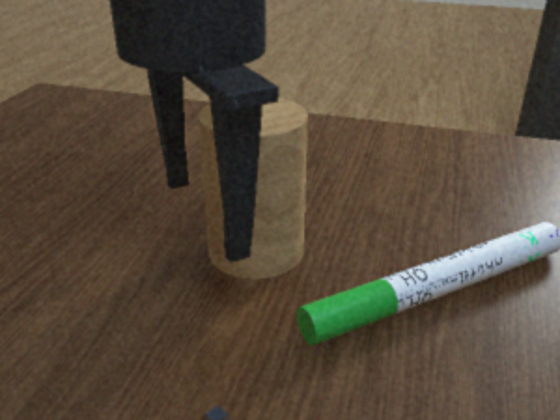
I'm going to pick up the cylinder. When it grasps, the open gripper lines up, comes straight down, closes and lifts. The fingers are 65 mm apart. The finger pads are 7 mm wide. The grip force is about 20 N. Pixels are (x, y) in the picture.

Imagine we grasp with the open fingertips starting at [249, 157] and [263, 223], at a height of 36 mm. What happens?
It's held firmly, and lifts cleanly.
